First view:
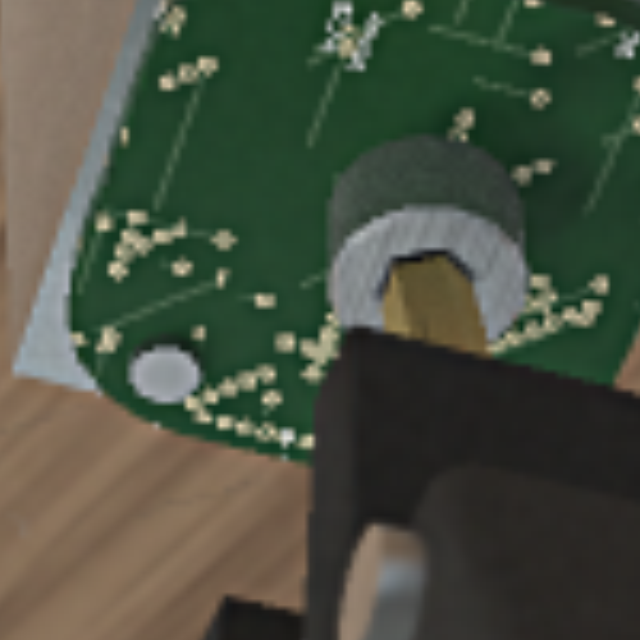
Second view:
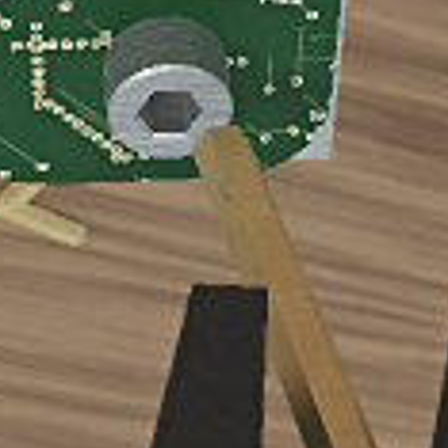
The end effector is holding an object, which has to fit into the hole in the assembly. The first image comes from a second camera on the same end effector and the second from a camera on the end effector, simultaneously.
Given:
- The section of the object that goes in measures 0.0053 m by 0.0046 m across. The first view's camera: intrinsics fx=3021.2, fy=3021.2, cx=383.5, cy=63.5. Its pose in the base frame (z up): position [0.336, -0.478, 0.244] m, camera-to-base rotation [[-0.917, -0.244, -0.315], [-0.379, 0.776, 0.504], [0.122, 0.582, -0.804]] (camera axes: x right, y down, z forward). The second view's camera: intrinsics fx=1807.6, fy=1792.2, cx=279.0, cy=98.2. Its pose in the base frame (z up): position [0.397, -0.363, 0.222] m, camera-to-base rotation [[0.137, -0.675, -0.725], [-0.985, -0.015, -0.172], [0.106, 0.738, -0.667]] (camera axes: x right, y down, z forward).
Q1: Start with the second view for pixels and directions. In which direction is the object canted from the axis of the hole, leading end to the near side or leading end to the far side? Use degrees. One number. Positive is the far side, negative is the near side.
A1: -3
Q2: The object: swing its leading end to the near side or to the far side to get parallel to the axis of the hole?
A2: far side
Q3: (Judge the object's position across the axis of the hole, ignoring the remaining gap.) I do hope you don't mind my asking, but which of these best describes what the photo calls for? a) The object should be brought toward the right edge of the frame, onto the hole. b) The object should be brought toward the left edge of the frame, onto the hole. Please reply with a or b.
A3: b
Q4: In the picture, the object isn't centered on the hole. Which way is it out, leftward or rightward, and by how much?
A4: Rightward, 4 mm
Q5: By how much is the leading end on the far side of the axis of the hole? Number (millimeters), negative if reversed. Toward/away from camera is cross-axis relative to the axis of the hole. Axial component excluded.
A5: -1
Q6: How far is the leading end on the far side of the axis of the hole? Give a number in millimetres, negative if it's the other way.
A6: -1
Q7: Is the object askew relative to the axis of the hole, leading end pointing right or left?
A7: left
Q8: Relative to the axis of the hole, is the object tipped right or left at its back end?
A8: right
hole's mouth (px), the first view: [428, 290]
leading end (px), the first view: [426, 294]
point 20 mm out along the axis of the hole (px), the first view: [440, 530]
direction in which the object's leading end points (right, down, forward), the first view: [-0.10, -0.41, 0.91]
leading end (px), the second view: [219, 142]
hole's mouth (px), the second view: [170, 115]
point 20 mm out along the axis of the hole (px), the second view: [186, 276]
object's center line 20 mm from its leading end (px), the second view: [286, 310]
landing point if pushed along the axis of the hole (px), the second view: [213, 100]
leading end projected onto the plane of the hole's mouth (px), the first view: [423, 232]
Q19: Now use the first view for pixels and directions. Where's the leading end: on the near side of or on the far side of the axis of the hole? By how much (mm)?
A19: near side, 4 mm
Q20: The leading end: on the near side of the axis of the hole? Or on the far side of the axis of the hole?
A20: near side
